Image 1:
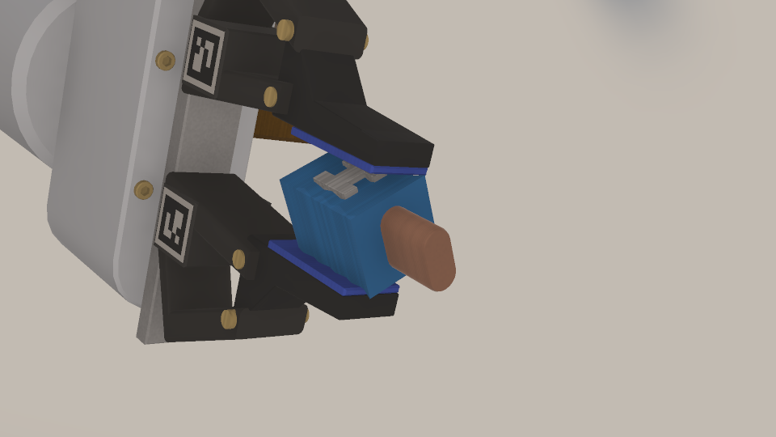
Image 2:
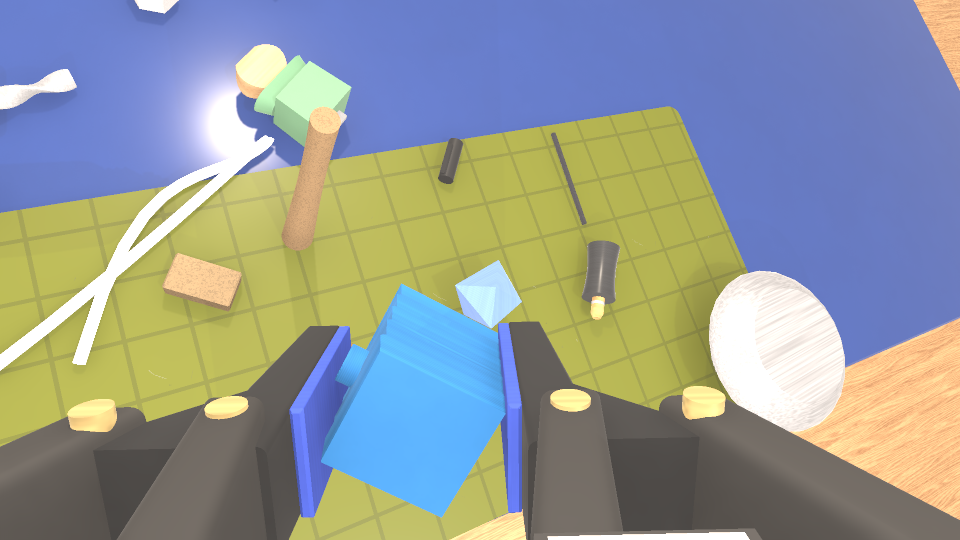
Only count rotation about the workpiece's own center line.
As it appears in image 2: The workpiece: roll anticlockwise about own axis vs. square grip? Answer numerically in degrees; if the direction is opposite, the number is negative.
-29.7
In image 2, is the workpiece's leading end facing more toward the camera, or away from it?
Away
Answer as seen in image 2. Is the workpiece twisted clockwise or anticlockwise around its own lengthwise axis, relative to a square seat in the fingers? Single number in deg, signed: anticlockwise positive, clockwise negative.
-29.7
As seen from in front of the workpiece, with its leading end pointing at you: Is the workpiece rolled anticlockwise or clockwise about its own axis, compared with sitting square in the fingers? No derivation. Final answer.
Anticlockwise
